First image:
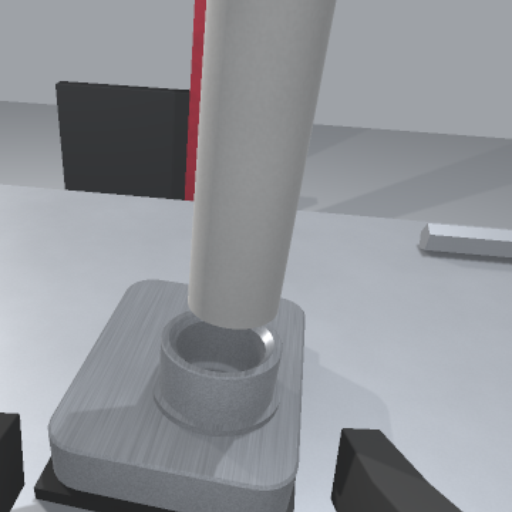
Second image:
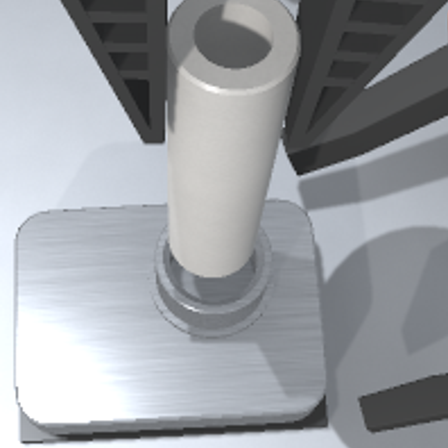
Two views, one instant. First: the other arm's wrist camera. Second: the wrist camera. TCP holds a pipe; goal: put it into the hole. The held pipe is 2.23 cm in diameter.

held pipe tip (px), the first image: (232, 303)
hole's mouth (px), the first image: (221, 339)
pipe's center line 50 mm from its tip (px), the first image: (261, 77)
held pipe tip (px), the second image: (212, 236)
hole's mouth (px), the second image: (213, 256)
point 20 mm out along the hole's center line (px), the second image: (217, 228)
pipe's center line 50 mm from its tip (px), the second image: (221, 146)
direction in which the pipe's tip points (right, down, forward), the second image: [0.00, 0.24, 0.97]
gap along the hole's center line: 10.6 mm
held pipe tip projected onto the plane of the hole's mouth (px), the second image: (210, 250)
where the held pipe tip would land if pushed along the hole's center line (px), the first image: (228, 338)
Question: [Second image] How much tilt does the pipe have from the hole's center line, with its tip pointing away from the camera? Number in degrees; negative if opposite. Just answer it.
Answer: 0.0
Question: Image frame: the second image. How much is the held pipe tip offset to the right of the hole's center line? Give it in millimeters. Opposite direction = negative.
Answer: -1.1
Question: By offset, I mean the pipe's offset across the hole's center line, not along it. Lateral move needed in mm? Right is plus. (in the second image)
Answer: 1.1 mm
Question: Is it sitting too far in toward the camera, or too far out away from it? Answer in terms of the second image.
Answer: Too far out away from it
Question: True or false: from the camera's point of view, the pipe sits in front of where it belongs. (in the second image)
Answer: False
